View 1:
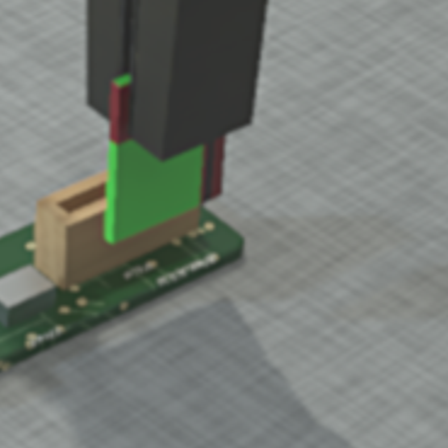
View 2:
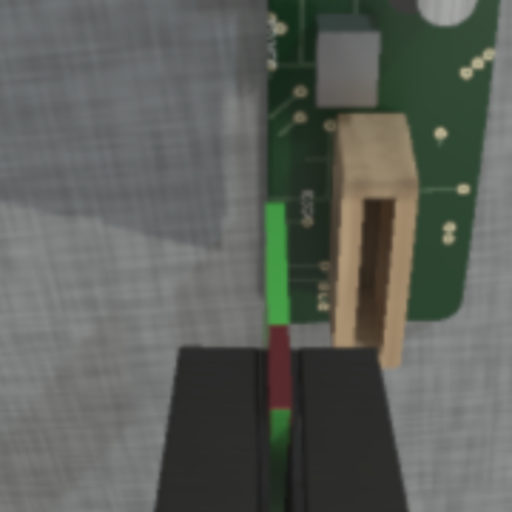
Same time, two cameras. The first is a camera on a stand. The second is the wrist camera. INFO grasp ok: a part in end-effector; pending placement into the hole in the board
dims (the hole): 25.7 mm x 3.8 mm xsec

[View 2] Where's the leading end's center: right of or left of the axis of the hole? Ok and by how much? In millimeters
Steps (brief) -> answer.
Leading end at (273, 280), hole at (373, 280)
Gap along the axis ≈ 0.1 mm
Pushed straight in, it lands at (273, 280)
Its miss has a component of 100.4 px left
Scale that way ≈ 8.2 px/mm
Offset = 100.4 / 8.2 = 12.2 mm
So: 12.2 mm left

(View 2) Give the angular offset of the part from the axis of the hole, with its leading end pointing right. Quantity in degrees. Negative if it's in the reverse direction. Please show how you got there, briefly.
Leading end at (273, 280)
30 mm back along its center line: (277, 471)
If it were straight, that would be at (277, 471)
The difference has a component of 0.0 px left
At about 9.7 px/mm, that's 0.0 / 9.7 = 0.0 mm
Its rear end leans asin(0.0 / 30) = 0° that way
So: 0

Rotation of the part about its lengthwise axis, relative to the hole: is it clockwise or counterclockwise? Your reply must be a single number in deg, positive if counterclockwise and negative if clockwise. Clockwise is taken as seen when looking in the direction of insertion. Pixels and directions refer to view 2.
-1
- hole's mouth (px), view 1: (120, 183)
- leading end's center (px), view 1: (164, 217)
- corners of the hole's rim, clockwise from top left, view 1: (54, 203), (170, 152), (184, 163), (68, 214)
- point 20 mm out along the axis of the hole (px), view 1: (124, 87)
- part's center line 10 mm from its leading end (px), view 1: (166, 169)
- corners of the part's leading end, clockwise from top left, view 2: (266, 202), (284, 203), (279, 350), (262, 350)
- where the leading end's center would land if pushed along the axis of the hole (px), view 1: (163, 218)
